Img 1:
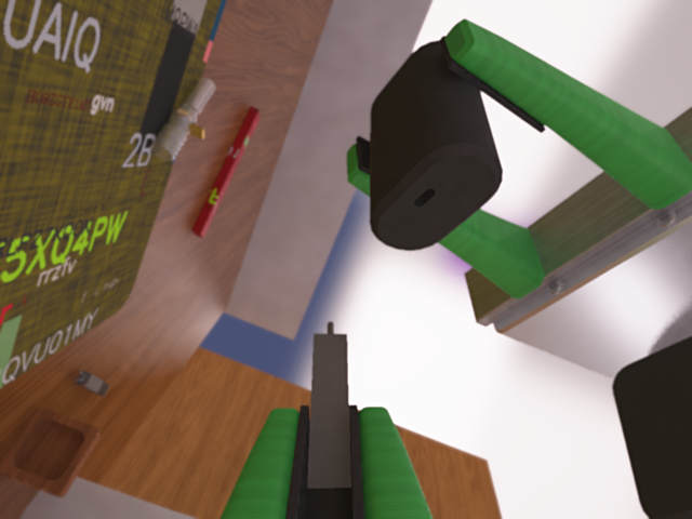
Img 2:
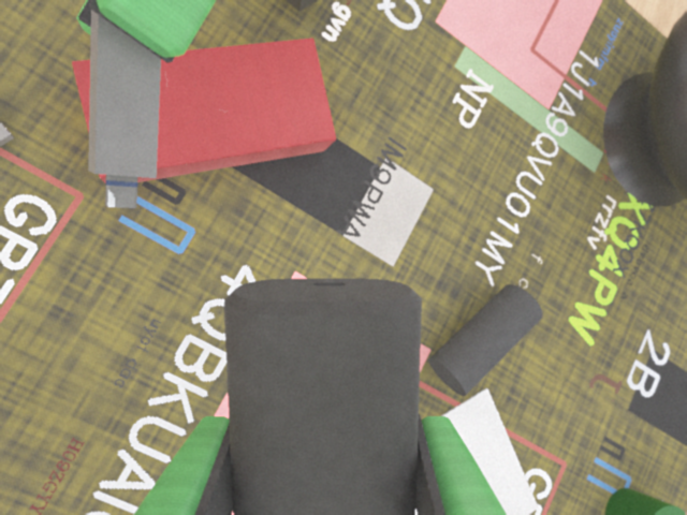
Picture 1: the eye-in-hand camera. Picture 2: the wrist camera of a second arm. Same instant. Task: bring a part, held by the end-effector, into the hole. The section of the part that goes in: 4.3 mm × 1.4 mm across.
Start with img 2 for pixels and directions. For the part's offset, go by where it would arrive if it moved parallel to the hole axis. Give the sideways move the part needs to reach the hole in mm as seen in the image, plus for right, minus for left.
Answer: +30 mm
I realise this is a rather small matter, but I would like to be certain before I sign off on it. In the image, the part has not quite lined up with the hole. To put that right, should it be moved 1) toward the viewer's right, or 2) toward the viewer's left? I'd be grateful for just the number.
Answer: 1
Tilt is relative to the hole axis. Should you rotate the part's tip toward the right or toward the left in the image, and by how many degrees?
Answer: Toward the right, 6°
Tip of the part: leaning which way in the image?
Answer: Left
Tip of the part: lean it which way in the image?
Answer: Right
